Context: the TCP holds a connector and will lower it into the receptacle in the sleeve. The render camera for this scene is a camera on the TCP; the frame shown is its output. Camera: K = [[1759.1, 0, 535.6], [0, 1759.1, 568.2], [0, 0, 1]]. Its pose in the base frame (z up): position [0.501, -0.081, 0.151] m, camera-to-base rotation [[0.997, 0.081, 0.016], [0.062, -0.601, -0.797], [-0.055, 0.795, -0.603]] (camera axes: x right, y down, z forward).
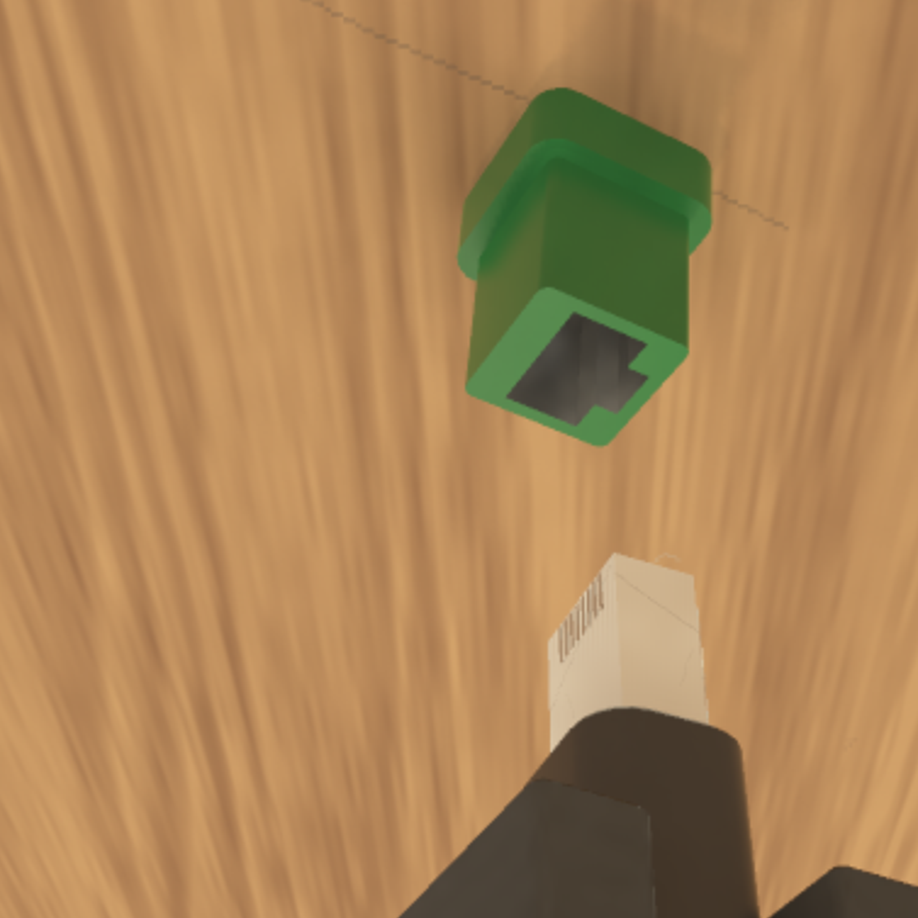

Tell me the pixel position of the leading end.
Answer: (618, 606)
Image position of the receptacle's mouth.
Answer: (575, 371)
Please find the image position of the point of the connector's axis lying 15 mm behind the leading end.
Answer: (628, 771)
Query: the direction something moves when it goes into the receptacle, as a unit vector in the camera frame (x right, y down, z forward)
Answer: [0.06, -0.80, 0.60]
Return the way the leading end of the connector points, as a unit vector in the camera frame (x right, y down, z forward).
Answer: [-0.01, -0.76, 0.65]
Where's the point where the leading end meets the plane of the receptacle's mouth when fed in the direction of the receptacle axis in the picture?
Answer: (626, 375)
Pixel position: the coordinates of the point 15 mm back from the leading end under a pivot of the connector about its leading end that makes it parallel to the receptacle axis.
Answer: (613, 777)
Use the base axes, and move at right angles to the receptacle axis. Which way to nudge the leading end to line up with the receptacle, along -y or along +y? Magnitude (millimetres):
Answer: 0 mm
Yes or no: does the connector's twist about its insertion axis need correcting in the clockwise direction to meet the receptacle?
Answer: Yes
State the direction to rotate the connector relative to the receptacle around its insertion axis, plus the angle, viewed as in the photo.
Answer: clockwise, 4°
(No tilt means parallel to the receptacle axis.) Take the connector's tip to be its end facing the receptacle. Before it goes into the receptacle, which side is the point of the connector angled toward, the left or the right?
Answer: It's angled toward the left.
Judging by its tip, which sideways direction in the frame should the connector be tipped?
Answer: Right
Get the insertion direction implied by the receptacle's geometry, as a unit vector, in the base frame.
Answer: [0.00, 0.00, -1.00]
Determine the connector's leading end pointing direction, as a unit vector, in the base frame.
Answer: [-0.07, -0.06, -1.00]
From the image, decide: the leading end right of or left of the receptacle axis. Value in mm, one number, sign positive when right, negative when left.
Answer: +4
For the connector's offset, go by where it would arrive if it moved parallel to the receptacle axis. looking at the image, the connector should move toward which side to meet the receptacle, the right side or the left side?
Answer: the left side
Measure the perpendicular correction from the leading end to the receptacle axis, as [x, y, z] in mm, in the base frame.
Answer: [-4.4, 0.0, 0.0]
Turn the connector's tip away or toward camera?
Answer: toward
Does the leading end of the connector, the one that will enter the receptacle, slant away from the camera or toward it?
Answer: away
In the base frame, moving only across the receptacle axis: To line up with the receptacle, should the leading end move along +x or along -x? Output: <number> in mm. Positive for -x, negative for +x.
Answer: +4
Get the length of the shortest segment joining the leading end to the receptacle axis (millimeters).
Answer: 4 mm
